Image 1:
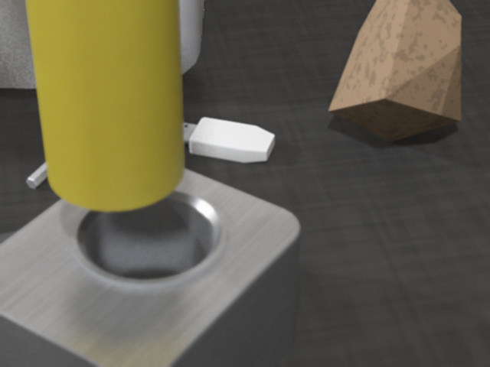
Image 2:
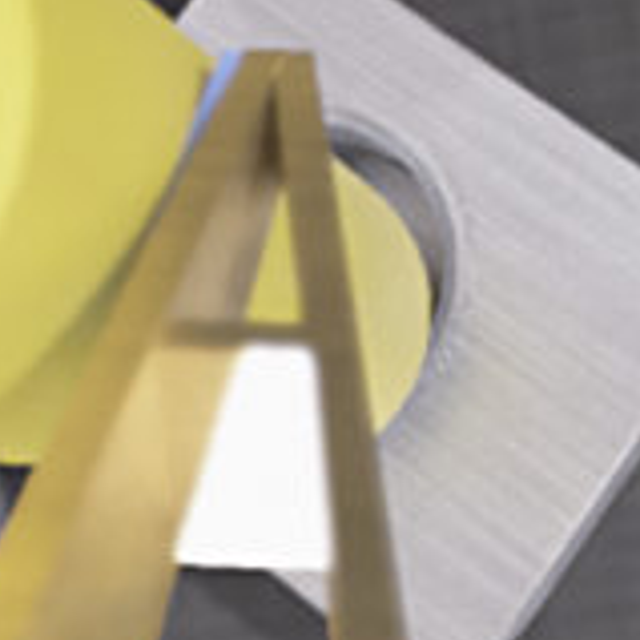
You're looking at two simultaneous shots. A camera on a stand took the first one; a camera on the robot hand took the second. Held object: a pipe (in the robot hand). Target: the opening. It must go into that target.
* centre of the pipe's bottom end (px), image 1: (116, 169)
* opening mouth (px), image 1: (149, 231)
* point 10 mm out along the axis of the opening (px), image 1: (147, 193)
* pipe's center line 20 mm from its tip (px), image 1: (109, 82)
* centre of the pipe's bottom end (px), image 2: (275, 311)
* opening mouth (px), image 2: (297, 262)
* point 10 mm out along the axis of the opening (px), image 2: (278, 252)
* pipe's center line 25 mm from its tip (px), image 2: (216, 288)
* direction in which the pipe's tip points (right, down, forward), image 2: [0.19, 0.26, 0.95]
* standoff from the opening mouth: 17 mm
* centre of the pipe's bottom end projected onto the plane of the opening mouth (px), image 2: (307, 324)
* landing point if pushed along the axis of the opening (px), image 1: (121, 234)
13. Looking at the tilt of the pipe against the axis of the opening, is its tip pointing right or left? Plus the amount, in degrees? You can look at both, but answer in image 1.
0.0°
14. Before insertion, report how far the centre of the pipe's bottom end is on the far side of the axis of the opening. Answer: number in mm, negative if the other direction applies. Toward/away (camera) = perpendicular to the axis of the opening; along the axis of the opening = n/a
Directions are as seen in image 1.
0
